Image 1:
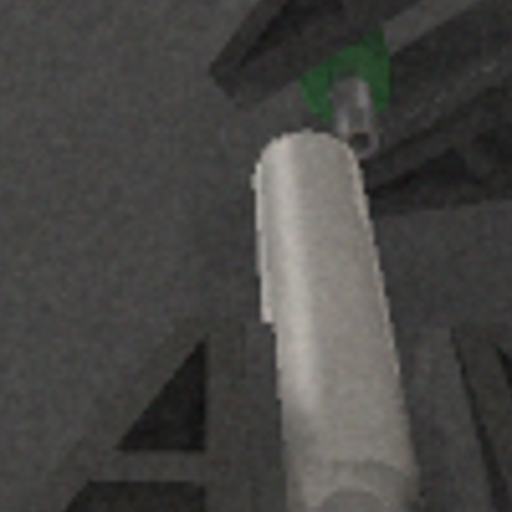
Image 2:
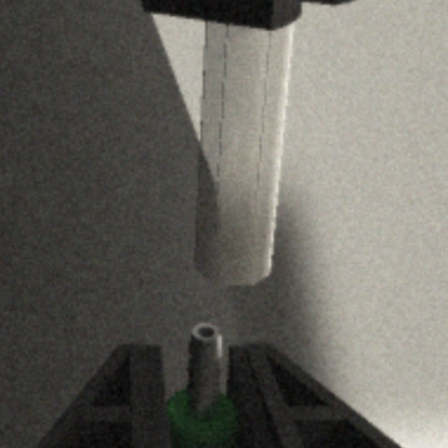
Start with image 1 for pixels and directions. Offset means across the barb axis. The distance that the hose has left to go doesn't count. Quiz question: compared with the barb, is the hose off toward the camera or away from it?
Toward it
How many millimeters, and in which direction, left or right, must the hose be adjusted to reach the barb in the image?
5 mm, right
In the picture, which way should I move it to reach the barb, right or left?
right
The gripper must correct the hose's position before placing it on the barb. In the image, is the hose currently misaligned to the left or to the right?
To the left
